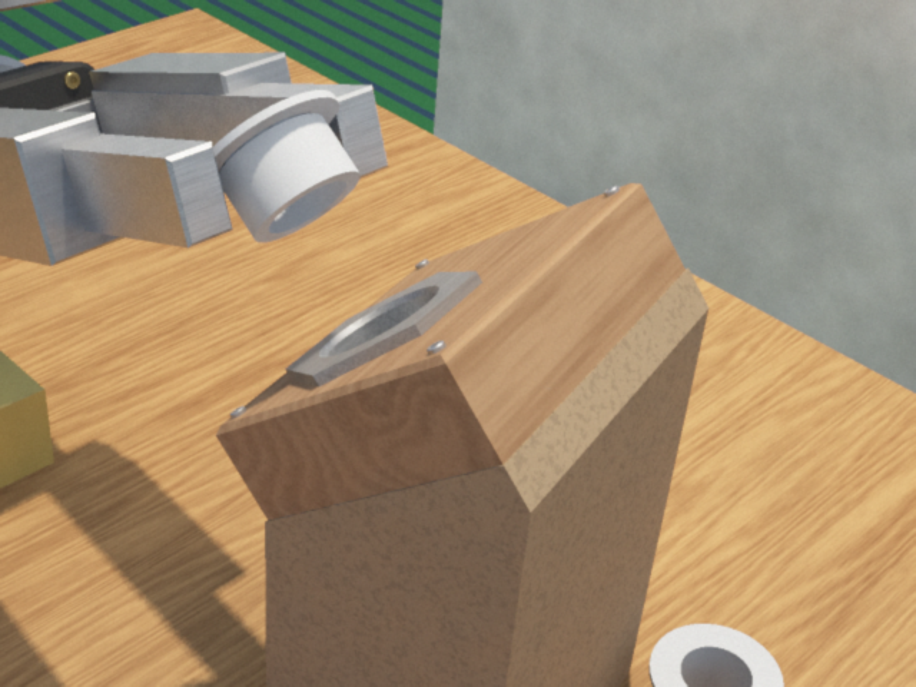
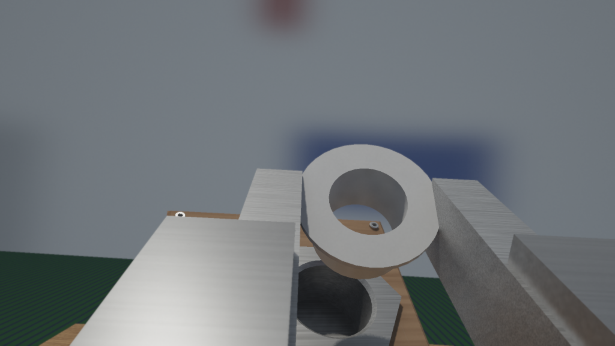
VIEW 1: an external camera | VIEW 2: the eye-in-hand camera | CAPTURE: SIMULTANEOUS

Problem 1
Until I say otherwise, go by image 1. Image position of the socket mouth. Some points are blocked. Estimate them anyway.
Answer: (379, 321)
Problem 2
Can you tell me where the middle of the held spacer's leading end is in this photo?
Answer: (307, 207)
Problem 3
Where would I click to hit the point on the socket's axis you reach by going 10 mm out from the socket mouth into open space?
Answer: (359, 286)
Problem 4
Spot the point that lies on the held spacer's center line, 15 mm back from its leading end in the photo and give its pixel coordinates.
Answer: (275, 157)
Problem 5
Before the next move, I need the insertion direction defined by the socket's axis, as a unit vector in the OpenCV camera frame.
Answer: [0.48, 0.85, 0.21]
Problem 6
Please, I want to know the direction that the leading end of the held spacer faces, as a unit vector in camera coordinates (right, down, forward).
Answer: [0.54, 0.83, -0.12]
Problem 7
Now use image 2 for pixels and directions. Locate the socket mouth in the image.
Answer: (331, 296)
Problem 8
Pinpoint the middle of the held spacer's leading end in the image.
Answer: (358, 234)
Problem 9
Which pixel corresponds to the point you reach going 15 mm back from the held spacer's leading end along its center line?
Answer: (365, 209)
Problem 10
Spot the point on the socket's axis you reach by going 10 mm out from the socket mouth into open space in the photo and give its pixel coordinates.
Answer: (338, 278)
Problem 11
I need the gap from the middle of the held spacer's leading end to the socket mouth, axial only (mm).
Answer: 33.2 mm
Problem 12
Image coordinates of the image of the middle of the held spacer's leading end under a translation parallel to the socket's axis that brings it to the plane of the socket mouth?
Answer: (333, 299)
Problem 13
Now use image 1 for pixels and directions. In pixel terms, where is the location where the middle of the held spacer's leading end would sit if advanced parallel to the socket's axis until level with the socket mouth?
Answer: (374, 323)
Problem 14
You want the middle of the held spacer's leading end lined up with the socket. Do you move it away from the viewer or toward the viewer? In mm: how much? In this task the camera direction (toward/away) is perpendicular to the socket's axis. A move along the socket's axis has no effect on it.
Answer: Toward, 0.5 mm
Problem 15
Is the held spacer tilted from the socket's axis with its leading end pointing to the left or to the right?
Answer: Right
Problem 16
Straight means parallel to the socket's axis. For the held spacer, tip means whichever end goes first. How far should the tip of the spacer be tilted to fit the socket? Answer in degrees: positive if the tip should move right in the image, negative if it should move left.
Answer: -3°
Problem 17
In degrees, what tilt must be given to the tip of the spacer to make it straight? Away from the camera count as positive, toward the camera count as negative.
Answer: +19°
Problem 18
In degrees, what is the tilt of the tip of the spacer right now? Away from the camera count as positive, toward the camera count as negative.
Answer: -19°
